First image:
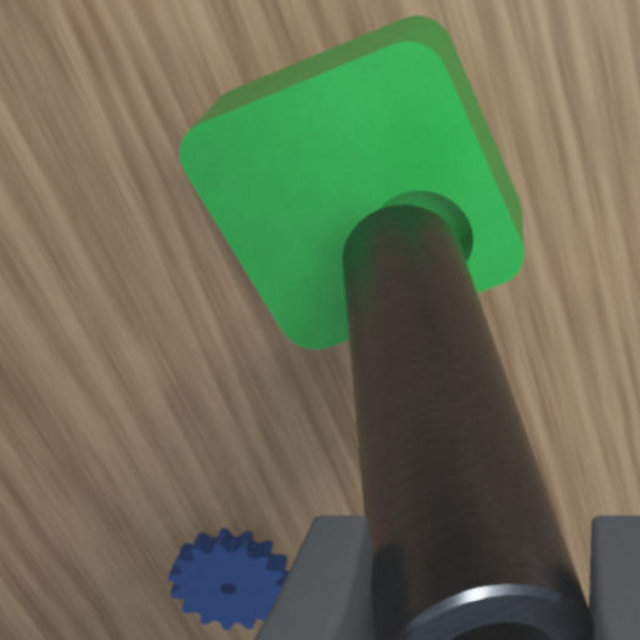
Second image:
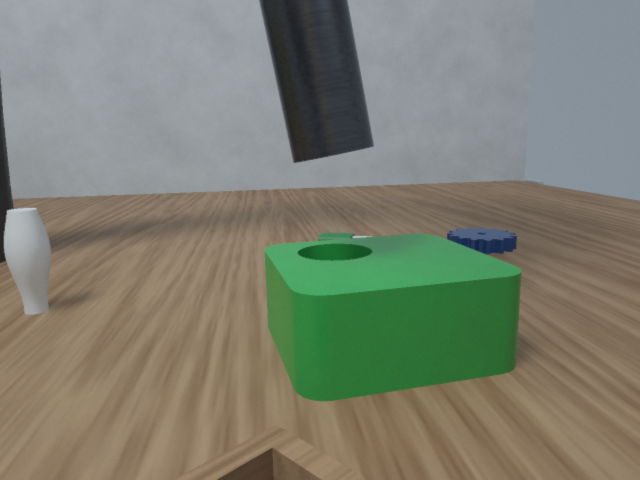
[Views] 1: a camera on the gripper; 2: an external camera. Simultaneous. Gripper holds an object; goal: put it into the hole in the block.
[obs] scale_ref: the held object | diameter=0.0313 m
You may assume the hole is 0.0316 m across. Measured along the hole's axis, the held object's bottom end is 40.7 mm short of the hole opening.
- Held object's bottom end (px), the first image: [402, 260]
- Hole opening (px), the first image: [421, 239]
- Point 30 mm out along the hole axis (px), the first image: [414, 282]
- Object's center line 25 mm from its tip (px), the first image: [412, 304]
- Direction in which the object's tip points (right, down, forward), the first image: [-0.22, -0.49, 0.84]
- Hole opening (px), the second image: [334, 251]
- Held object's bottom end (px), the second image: [333, 154]
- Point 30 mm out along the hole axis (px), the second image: [333, 180]
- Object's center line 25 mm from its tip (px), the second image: [320, 87]
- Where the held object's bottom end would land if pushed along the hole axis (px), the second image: [335, 258]
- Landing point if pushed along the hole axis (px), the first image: [414, 202]
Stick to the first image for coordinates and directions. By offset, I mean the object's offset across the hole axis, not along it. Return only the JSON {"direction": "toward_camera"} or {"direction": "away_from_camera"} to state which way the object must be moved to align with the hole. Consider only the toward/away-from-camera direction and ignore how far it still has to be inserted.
{"direction": "away_from_camera"}
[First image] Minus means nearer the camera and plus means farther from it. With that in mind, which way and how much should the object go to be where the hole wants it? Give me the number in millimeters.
+11.3 mm
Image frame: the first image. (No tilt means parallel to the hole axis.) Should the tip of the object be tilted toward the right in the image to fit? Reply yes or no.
yes
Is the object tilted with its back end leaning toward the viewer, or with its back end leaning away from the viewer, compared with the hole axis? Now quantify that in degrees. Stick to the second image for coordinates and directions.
Away, 1°
